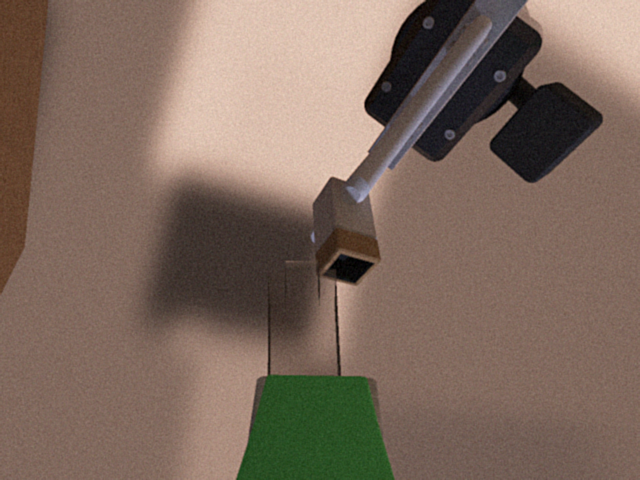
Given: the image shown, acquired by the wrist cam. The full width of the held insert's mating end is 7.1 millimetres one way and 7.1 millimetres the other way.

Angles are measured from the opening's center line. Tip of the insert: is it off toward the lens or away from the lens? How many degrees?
Away from the lens, 17°
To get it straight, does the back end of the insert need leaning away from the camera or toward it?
Away from the camera
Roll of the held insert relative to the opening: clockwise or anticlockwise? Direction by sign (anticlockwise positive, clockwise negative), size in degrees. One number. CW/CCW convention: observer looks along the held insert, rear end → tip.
25
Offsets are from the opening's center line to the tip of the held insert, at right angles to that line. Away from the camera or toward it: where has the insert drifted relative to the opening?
Toward it
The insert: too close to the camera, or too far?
Too close
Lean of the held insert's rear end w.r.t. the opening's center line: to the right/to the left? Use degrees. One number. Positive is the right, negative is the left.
1
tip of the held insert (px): (301, 273)
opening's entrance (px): (348, 269)
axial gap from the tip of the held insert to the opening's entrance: 1.1 mm
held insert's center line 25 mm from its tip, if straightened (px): (304, 384)
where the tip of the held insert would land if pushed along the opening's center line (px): (301, 269)
